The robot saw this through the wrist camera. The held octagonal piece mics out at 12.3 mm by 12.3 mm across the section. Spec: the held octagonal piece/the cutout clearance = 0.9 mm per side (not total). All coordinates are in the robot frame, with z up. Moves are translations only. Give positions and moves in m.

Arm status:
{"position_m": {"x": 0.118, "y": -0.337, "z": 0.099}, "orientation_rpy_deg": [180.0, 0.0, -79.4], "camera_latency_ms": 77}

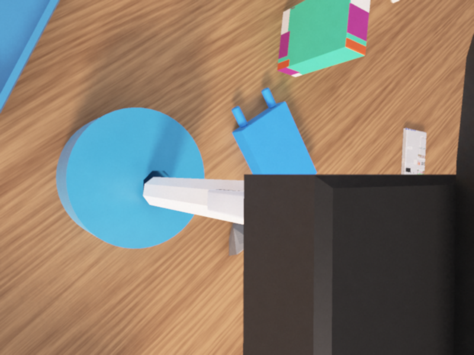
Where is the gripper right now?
{"x": 0.118, "y": -0.337, "z": 0.099}
